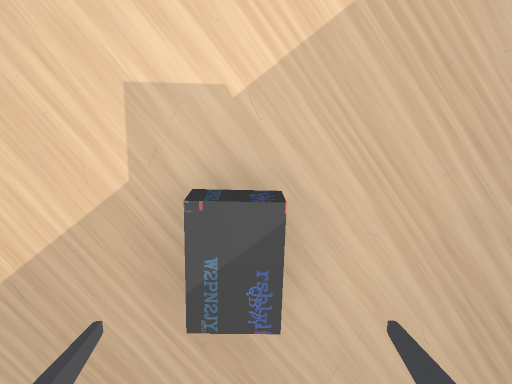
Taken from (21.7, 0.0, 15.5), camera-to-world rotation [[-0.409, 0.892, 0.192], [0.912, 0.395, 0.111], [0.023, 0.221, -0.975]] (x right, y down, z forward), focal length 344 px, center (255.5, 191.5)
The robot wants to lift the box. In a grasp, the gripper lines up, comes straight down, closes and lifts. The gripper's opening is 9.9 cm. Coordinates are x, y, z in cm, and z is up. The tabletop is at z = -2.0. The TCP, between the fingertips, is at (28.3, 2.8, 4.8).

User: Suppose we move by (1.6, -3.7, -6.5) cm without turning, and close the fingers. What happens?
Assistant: A finger hits the box on the way in.
